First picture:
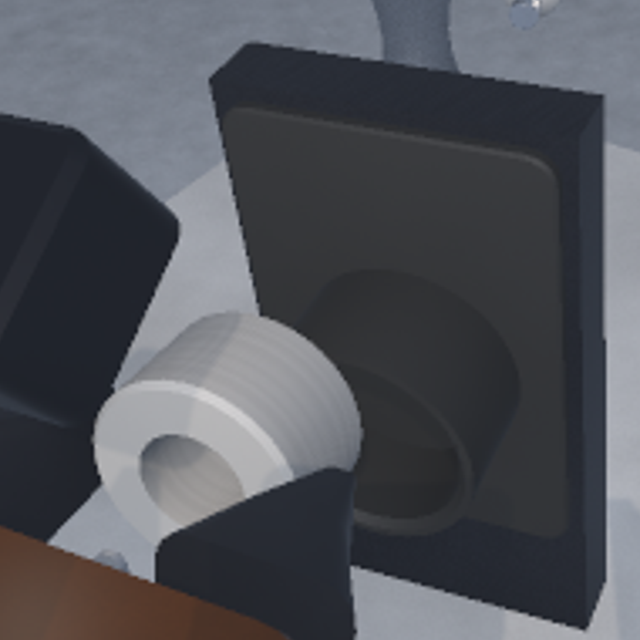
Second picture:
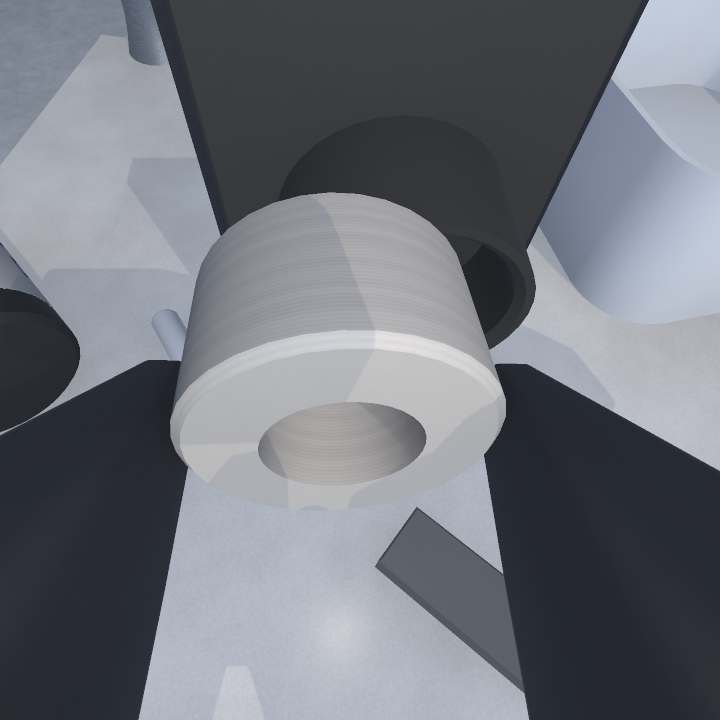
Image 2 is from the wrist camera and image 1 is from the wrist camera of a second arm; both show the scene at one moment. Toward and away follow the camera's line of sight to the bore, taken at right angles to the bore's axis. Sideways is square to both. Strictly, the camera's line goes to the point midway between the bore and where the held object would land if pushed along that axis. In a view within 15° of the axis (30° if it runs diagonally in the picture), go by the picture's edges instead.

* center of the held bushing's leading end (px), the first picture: (262, 407)
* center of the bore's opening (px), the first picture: (357, 448)
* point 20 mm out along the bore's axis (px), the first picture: (307, 527)
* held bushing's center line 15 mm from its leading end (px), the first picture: (218, 456)
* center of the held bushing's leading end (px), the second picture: (332, 310)
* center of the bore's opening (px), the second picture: (403, 318)
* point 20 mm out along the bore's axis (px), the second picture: (417, 418)
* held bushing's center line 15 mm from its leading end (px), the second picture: (339, 392)
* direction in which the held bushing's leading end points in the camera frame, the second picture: [-0.09, -0.77, 0.63]
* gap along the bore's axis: 7.9 mm
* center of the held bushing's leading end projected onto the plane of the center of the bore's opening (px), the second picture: (330, 269)
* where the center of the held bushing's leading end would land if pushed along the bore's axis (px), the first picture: (283, 378)
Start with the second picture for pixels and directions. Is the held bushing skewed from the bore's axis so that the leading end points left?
yes
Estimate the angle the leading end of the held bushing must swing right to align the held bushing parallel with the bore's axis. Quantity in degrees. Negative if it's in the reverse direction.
2
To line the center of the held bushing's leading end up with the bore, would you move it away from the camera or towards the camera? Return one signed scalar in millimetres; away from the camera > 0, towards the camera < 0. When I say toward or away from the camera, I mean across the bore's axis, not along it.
15.7
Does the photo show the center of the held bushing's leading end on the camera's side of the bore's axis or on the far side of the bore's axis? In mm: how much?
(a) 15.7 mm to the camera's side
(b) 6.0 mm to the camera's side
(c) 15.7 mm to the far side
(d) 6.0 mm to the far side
a
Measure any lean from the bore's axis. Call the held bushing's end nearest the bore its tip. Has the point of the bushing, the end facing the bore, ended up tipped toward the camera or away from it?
Away from it
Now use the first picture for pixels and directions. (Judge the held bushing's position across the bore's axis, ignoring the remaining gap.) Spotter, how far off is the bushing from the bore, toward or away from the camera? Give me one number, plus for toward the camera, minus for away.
+5.5 mm
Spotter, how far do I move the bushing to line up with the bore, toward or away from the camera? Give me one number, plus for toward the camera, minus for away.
-5.5 mm
